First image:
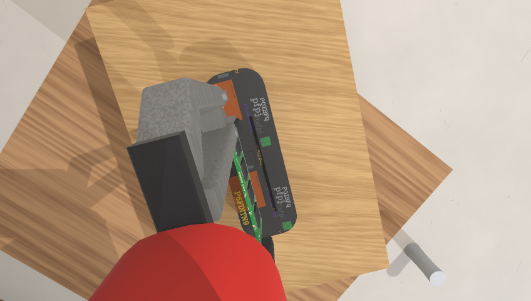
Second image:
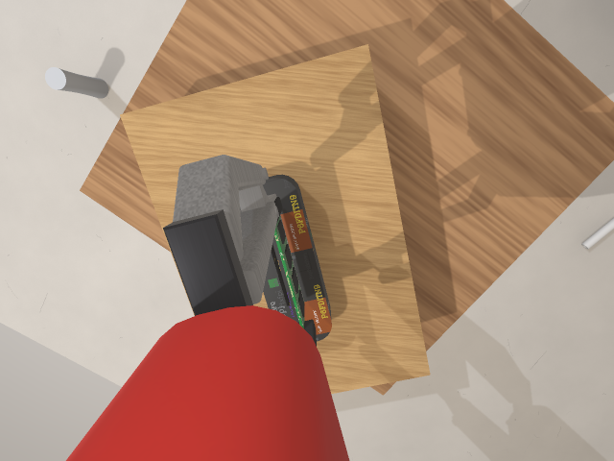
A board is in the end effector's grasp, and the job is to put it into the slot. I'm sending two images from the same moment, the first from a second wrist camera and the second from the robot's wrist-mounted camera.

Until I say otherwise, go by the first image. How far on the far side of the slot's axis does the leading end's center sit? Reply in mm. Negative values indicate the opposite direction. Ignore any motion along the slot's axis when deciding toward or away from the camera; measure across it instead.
+4.6
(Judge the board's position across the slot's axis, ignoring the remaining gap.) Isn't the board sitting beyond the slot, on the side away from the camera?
Yes
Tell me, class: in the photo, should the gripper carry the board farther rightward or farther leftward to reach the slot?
It should carry it farther rightward.
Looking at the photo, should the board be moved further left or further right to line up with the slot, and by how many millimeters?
Further right, 9.2 mm
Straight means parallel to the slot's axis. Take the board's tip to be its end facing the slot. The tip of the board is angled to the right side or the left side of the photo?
It is angled to the right side.
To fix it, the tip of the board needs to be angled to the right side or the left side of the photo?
It needs to be angled to the left side.
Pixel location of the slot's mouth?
[263, 165]
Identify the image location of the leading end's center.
[248, 174]
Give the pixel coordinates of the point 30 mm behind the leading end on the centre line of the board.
[245, 192]
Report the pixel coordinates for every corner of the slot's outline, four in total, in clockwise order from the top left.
[248, 118], [252, 117], [276, 209], [273, 210]
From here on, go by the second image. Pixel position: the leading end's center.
[290, 255]
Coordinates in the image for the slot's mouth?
[275, 260]
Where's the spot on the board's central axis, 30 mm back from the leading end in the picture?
[287, 273]
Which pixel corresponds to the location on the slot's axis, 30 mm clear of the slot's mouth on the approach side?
[268, 280]
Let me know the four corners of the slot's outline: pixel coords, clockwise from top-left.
[259, 212], [263, 211], [290, 304], [287, 305]
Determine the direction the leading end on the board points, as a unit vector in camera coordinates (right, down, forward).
[0.00, -0.24, 0.97]
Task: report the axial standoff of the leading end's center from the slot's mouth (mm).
4.0 mm
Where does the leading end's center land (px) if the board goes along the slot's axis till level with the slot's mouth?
[290, 252]
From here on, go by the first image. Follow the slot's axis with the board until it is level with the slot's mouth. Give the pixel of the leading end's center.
[248, 172]
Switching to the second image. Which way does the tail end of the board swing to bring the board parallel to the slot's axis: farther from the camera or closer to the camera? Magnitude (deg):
farther, 1.6°
